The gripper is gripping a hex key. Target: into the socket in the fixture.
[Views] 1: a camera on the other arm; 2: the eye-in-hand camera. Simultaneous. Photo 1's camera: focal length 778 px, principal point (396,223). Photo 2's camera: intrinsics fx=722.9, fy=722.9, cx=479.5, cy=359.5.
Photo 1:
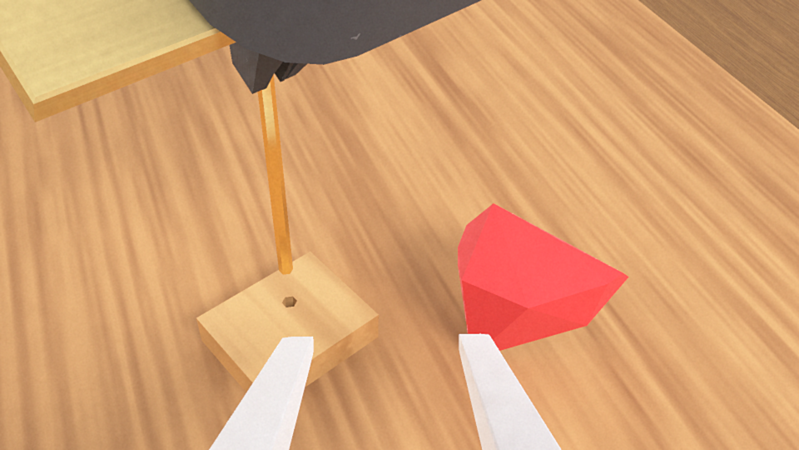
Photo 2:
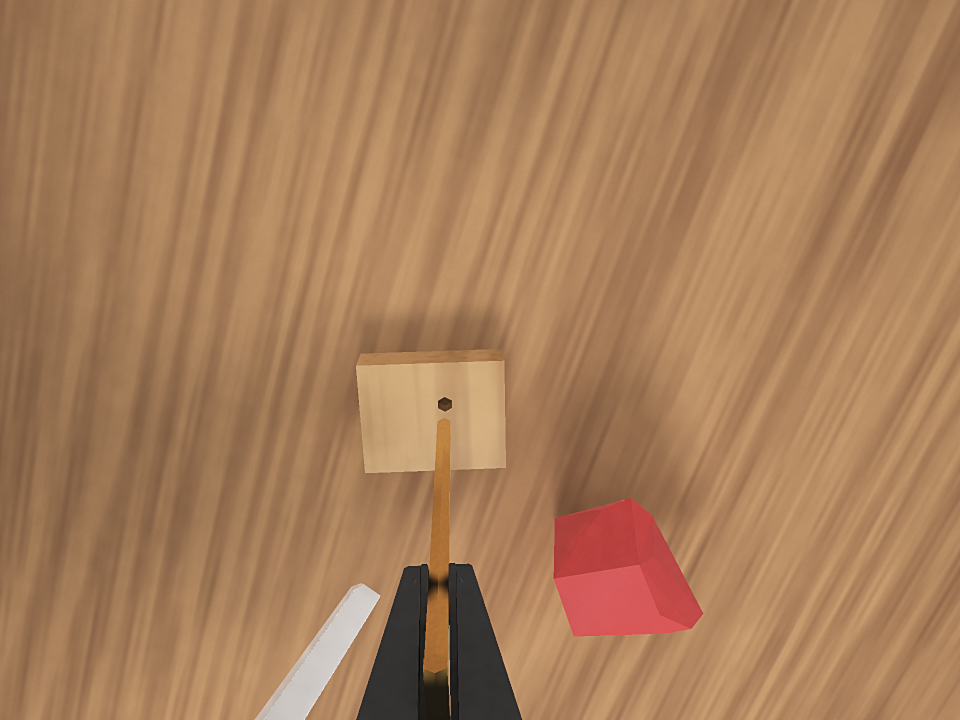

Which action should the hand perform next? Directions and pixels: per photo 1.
It's lined up and straight, so push it straight in.
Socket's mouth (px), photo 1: (289,301)
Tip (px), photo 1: (286,270)
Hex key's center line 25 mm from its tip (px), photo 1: (278,199)
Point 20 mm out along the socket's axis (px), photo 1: (284,251)
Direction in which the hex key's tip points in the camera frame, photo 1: [-0.03, 0.71, 0.70]
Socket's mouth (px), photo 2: (444,404)
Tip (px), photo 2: (444,424)
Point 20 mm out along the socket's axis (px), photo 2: (443,436)
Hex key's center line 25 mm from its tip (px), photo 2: (442,471)
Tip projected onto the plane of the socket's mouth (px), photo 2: (444,404)
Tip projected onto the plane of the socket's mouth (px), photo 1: (289,301)
